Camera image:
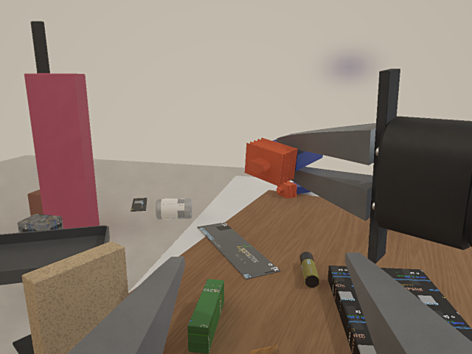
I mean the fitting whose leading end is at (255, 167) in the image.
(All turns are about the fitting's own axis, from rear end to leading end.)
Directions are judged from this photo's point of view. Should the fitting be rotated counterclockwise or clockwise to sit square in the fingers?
Counterclockwise
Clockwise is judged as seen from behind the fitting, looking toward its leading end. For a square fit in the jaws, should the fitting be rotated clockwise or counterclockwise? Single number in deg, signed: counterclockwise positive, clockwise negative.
-8.7
